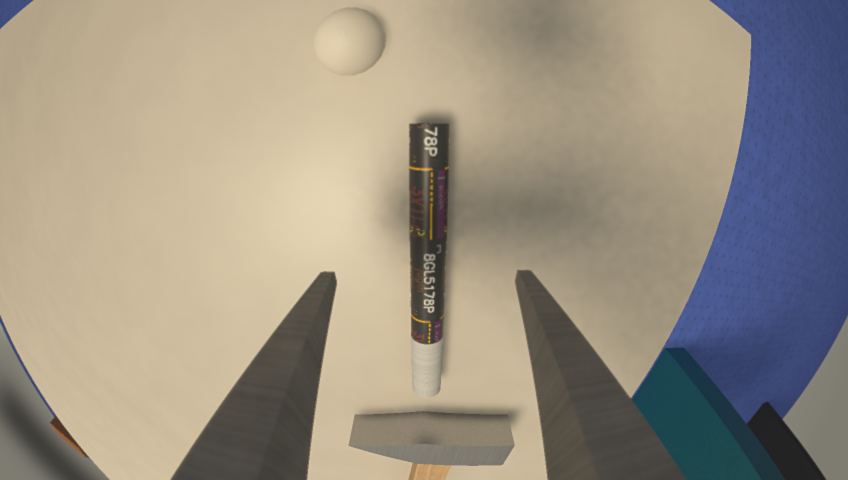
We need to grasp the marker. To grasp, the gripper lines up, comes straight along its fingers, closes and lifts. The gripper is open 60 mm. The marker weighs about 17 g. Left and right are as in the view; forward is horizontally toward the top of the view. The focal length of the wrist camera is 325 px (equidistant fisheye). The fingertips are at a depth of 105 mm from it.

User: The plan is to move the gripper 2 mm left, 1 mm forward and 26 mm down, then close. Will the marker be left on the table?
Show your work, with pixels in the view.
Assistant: Open fingertips: (347, 244) and (496, 243)
Their height above the table: 19 mm
Way in: clear.
Between the pads: nothing. They close 2 mm short of it.
Answer: Yes.

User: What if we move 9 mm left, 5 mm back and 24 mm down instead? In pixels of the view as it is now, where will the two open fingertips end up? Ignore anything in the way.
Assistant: (329, 259) and (477, 258)

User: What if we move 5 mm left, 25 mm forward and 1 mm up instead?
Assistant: (313, 204) and (510, 202)

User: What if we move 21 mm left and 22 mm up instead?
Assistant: (252, 308) and (460, 313)
